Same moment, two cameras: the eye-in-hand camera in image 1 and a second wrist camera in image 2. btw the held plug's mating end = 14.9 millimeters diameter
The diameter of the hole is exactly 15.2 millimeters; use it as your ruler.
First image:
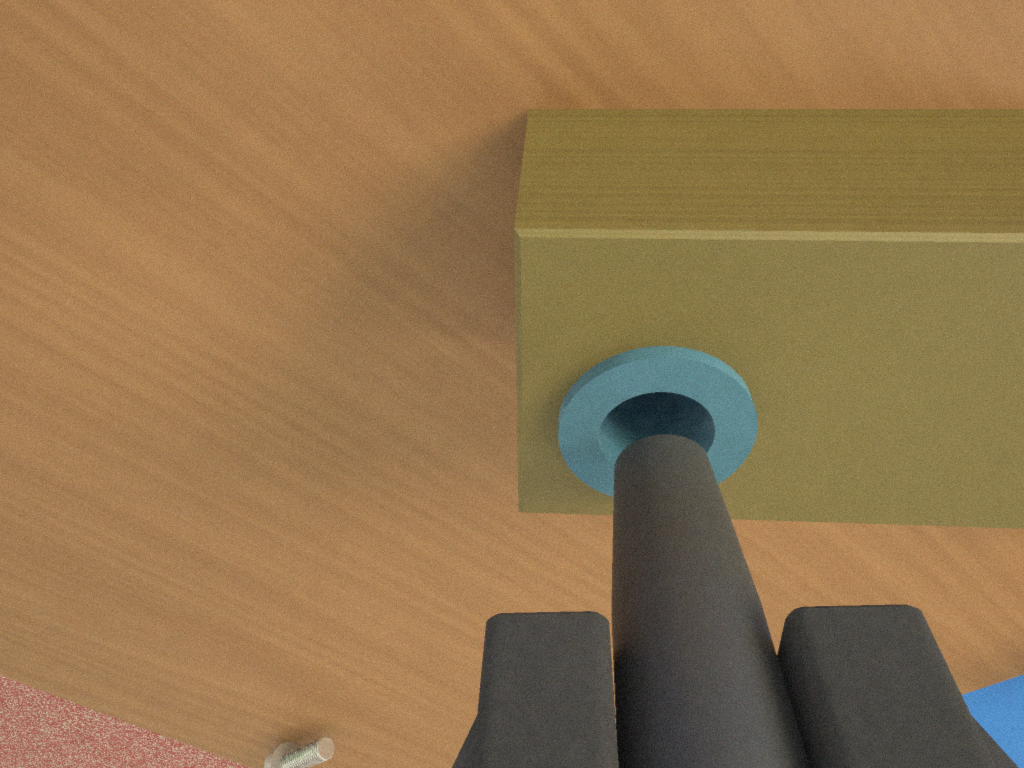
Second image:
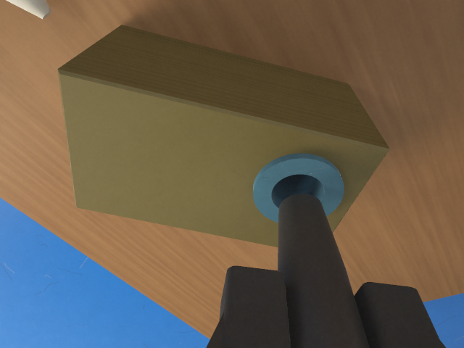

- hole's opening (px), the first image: (656, 436)
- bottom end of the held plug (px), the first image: (661, 468)
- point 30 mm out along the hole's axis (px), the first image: (691, 647)
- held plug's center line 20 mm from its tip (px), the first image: (684, 610)
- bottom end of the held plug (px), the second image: (300, 209)
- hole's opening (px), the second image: (297, 194)
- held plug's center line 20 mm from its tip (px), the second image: (311, 273)
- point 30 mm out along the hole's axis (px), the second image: (313, 290)
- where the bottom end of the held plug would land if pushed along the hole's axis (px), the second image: (297, 194)
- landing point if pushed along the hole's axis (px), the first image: (656, 436)
